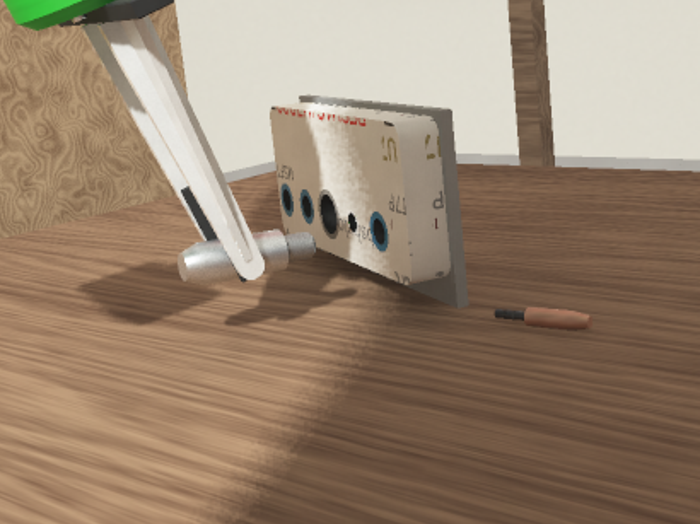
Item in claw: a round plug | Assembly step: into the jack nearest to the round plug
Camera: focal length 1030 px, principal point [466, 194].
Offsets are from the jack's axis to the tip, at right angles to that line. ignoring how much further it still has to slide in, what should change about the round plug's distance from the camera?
make it closer
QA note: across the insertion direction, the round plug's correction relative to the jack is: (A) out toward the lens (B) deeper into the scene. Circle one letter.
A
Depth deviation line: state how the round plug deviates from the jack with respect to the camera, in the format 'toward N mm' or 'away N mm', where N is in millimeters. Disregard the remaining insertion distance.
away 4.4 mm
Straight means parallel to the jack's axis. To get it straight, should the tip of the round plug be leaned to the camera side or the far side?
Lean it 3° to the camera side.
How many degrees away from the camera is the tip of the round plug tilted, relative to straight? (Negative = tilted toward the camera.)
3°
